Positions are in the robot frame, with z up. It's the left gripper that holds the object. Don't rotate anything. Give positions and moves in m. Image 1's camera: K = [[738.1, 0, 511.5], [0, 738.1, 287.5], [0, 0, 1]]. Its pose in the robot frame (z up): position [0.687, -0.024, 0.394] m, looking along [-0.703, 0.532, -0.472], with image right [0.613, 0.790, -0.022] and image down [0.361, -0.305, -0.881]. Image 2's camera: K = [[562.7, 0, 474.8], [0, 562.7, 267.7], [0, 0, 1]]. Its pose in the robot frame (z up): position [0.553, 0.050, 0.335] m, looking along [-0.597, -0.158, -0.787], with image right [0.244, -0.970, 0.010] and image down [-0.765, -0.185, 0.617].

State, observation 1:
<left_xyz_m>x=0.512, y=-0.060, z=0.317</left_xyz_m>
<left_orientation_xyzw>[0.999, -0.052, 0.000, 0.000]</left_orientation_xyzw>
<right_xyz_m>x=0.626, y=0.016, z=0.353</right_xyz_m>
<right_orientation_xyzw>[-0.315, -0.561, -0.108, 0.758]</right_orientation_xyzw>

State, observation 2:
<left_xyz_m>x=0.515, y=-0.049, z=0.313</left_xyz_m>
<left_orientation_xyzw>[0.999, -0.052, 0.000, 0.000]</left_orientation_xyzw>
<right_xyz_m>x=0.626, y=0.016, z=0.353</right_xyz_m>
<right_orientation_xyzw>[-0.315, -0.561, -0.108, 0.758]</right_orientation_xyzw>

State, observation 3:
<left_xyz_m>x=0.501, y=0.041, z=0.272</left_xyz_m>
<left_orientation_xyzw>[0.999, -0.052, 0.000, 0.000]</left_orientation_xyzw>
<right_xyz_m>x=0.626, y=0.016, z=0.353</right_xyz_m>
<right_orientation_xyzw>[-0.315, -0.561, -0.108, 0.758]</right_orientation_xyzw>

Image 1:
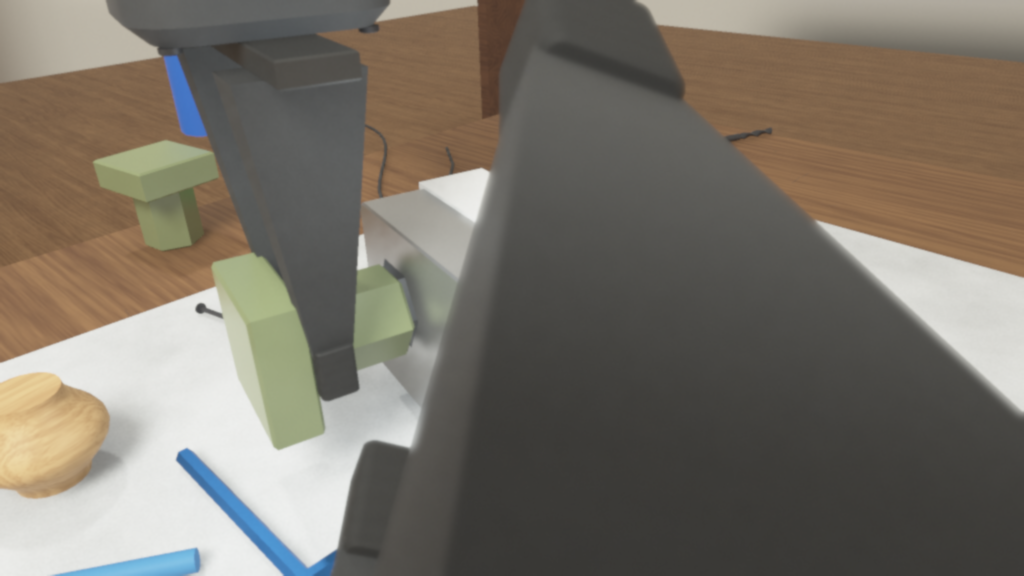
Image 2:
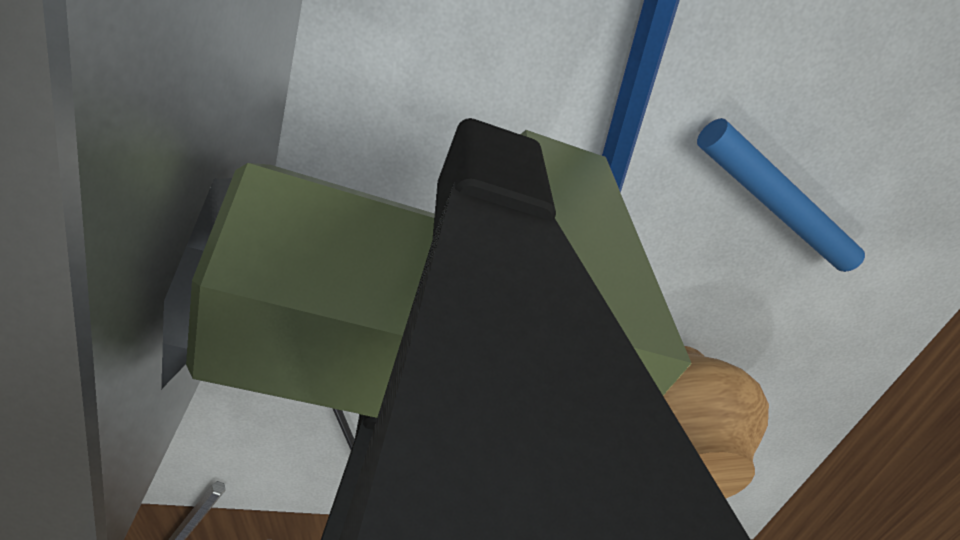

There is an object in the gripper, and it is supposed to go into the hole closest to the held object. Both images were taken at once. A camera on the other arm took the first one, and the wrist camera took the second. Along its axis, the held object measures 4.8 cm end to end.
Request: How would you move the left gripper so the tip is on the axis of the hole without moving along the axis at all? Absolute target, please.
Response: x=0.497, y=0.041, z=0.271
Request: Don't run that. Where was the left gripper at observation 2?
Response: x=0.515, y=-0.049, z=0.313
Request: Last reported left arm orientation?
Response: [0.999, -0.052, 0.000, 0.000]
